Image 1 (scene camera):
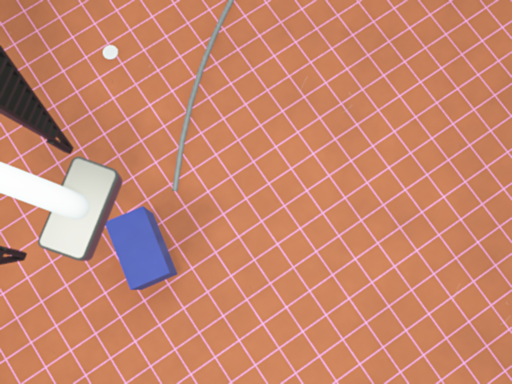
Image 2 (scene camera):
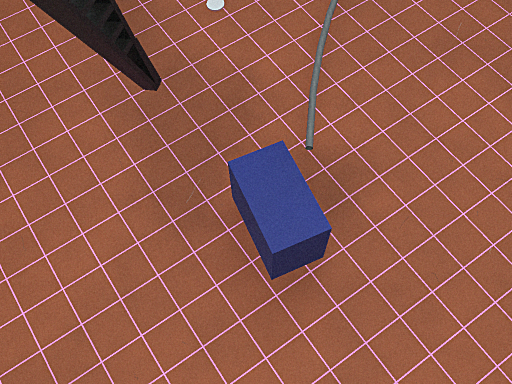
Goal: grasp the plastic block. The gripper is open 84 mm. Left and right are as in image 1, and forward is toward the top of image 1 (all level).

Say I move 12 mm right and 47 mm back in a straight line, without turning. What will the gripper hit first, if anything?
Nothing
